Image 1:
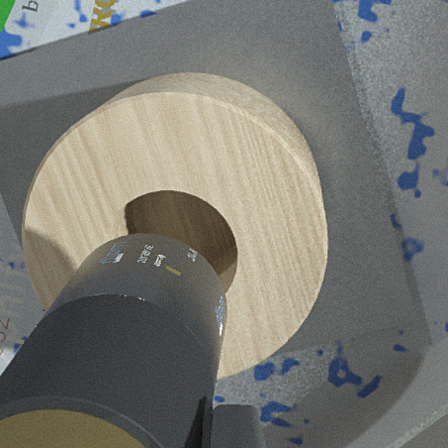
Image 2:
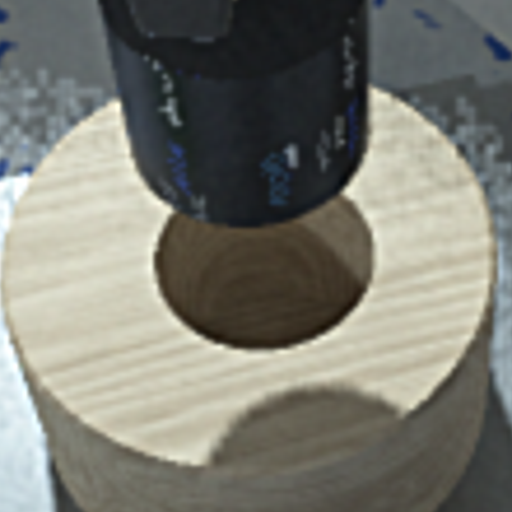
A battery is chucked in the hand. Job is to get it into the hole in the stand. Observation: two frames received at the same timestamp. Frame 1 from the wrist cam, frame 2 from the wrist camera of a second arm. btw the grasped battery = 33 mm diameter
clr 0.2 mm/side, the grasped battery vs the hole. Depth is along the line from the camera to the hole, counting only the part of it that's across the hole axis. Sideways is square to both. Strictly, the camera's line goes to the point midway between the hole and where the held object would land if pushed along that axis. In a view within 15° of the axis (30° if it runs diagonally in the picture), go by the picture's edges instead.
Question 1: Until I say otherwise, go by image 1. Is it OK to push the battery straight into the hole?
Yes. It's lined up and straight, so push it straight in.
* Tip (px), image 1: (147, 308)
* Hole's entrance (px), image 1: (170, 255)
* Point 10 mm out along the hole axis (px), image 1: (163, 271)
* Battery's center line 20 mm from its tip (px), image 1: (127, 356)
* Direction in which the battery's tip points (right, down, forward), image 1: [0.03, -0.23, 0.97]
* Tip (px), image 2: (250, 130)
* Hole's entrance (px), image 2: (264, 256)
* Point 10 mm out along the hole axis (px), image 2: (260, 217)
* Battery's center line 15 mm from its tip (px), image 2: (242, 57)
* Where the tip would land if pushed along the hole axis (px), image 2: (264, 256)
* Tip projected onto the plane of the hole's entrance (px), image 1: (170, 255)
